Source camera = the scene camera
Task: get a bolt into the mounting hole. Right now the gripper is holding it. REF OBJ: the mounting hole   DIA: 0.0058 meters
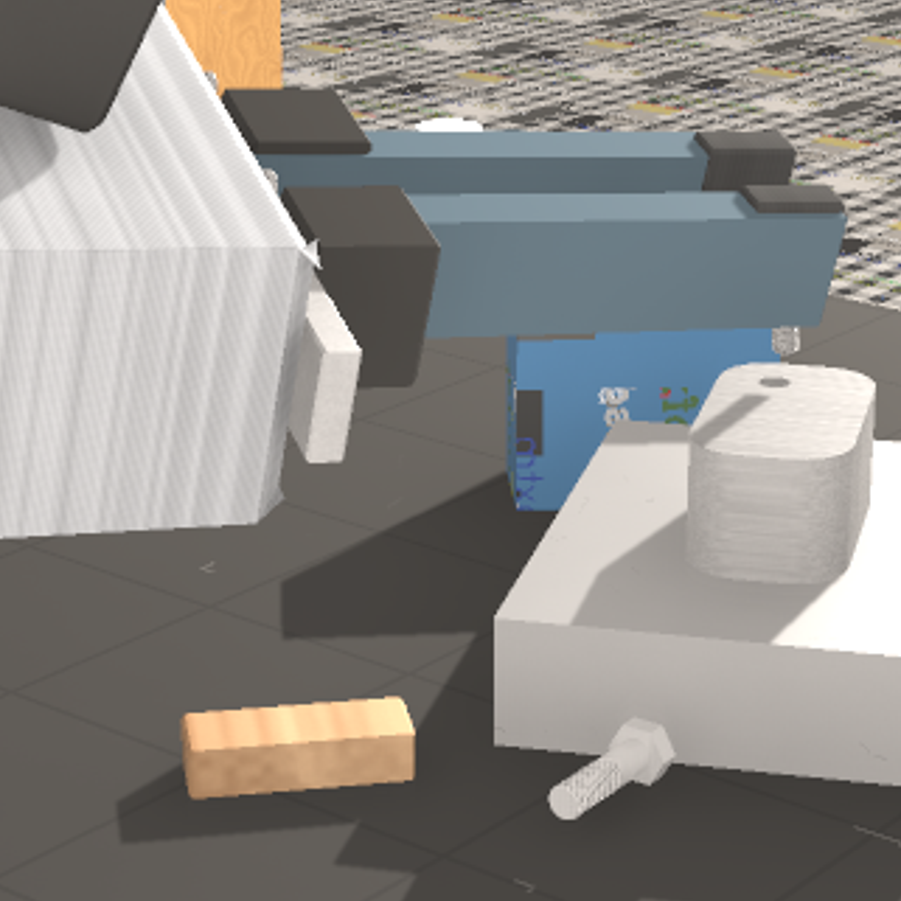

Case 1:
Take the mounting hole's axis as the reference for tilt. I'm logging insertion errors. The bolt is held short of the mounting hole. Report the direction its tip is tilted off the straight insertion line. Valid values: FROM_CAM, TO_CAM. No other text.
FROM_CAM

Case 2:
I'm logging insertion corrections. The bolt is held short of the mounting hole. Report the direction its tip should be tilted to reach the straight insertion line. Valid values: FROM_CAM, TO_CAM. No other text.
TO_CAM
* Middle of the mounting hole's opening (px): (774, 382)
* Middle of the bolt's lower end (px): (786, 347)
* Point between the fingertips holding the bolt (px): (796, 228)
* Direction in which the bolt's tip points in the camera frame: [0.06, 0.79, 0.61]
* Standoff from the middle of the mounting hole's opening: 5.7 mm
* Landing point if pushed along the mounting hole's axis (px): (784, 377)
